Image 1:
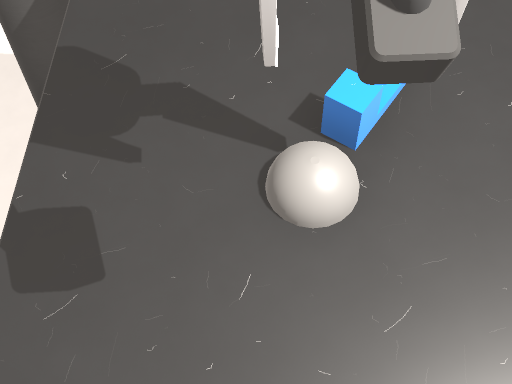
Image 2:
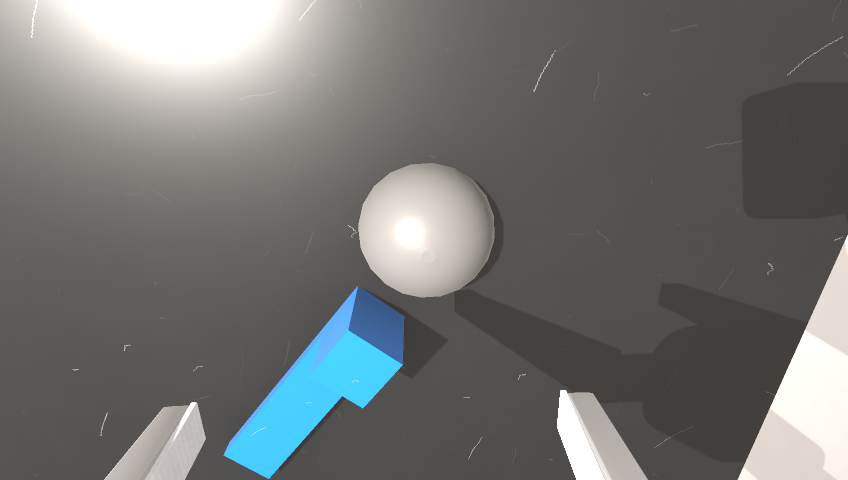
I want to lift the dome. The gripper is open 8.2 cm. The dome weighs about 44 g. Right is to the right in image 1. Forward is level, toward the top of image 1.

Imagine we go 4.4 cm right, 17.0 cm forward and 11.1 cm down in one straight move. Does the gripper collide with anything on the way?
No
